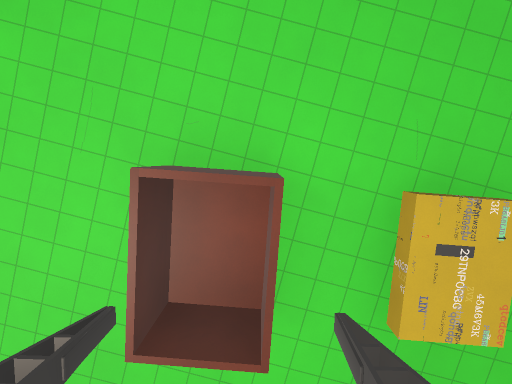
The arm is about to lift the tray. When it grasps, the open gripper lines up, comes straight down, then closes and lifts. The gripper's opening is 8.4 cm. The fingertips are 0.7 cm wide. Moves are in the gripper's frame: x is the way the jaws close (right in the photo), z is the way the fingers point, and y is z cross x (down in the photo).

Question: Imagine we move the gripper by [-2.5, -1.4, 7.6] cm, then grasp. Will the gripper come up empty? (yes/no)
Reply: yes
